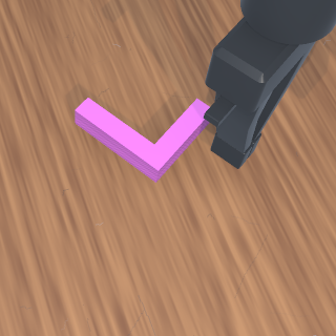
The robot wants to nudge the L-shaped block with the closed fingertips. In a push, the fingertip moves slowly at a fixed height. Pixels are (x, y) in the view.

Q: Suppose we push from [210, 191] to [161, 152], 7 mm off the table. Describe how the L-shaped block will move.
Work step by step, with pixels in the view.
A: In the view, it goes mostly left.
The center of mass is at [146, 136].
The push's line passes through the center of mass.
Pushing left, through the center of mass, slides it with almost no turn.
Answer: It slides along with almost no turn.
